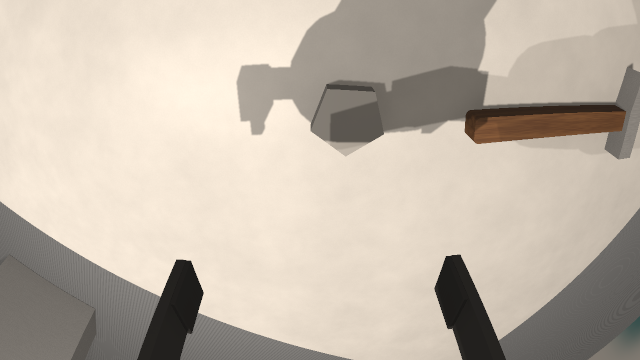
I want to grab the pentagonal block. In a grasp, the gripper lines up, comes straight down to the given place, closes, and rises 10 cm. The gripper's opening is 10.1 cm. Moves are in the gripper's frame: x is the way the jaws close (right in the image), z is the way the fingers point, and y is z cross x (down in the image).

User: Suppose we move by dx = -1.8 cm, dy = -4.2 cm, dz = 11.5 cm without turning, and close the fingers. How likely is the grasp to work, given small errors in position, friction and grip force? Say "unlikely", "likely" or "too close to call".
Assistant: unlikely
